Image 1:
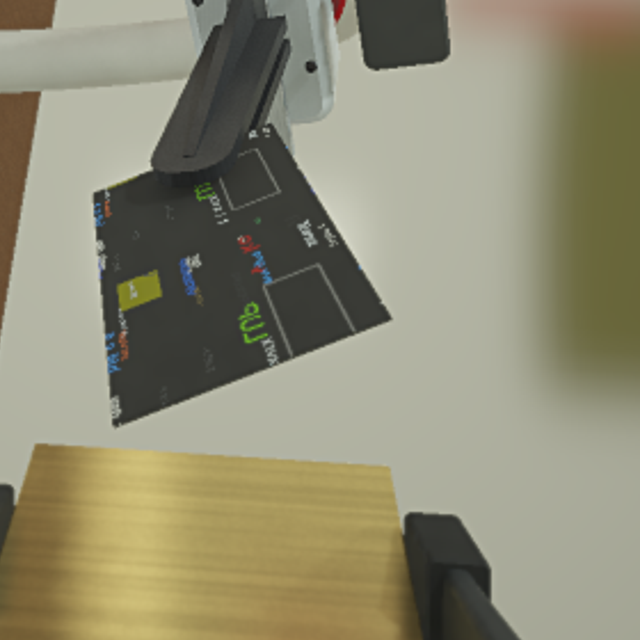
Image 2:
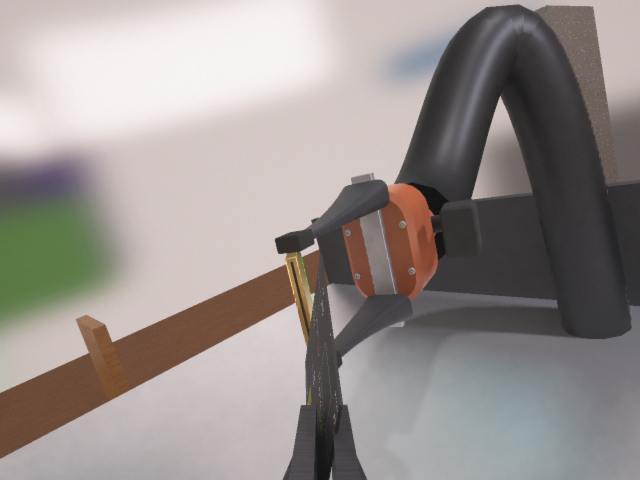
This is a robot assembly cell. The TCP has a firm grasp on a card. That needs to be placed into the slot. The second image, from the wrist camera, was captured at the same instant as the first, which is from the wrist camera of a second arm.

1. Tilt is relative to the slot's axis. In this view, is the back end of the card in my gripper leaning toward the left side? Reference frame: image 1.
Yes
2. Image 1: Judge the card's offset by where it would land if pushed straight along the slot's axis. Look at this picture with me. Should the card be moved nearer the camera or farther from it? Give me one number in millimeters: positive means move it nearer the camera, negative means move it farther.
-5.5 mm
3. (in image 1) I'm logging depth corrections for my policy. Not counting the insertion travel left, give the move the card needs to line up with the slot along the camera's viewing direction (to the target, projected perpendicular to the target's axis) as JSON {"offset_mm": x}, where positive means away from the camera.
{"offset_mm": 5.5}
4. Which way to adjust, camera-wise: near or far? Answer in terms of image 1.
Far.
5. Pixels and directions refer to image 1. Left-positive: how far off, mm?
-7.1 mm
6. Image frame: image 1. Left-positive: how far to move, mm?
7.1 mm
